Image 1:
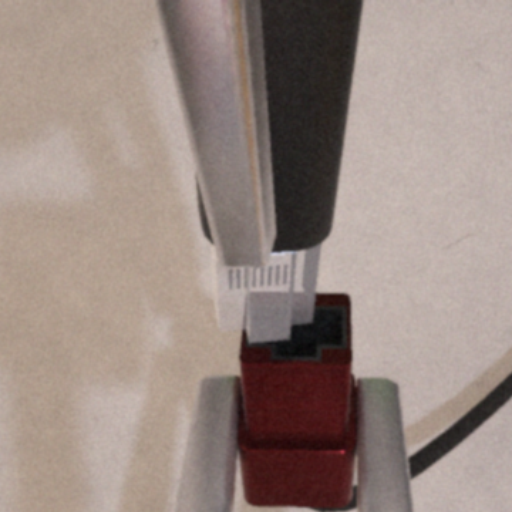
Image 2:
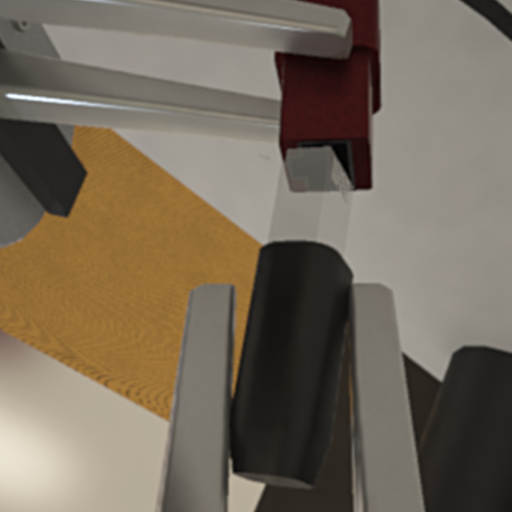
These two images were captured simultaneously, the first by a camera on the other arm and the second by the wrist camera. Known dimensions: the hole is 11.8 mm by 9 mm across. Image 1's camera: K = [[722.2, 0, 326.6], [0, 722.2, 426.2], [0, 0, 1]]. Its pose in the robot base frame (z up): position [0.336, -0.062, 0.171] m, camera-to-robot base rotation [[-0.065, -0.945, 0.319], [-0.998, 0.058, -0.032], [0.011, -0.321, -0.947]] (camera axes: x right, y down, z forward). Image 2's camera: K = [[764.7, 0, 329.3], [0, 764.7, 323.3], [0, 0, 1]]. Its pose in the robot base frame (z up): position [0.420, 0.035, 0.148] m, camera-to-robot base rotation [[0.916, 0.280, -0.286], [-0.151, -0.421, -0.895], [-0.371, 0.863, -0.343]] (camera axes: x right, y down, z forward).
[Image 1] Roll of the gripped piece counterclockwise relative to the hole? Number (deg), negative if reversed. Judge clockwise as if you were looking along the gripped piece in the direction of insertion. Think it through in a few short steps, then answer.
Across its tip, its midline runs from (216, 313) to (306, 304)
Matched to the hole, that would run from (215, 305) to (307, 311)
So it's rolled about 13° counterclockwise
So: 13

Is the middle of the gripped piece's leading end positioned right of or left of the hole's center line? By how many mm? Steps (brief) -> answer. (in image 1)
Tip at (261, 308), hole at (297, 326)
Gap along the axis ≈ 3.3 mm
Pushed straight in, it lands at (263, 327)
Its miss has a component of 34.1 px left
Scale that way ≈ 7.67 px/mm
Offset = 34.1 / 7.67 = 4.4 mm
So: left, 4.4 mm

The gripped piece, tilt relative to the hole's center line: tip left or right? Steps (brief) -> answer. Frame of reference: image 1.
Tip at (261, 308)
30 mm back along its center line: (269, 89)
If it were straight, that would be at (247, 67)
The difference has a component of 21.8 px right
At about 10.75 px/mm, that's 21.8 / 10.75 = 2.0 mm
Its rear end leans asin(2.0 / 30) = 4° that way, so its tip points left
So: left

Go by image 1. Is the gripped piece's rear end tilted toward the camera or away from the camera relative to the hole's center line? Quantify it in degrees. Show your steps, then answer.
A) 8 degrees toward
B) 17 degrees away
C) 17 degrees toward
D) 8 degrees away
If it were straight, the gripped piece would be seen about 49° from end-on
It's seen about 41° from end-on
Its rear end leans 49 - 41 = 8° toward the camera, so its tip points away from the camera
So: A
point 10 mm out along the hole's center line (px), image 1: (296, 264)
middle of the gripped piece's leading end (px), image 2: (321, 168)
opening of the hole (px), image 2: (327, 166)
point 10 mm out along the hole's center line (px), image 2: (326, 222)
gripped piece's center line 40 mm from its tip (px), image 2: (280, 432)
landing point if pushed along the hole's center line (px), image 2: (322, 149)
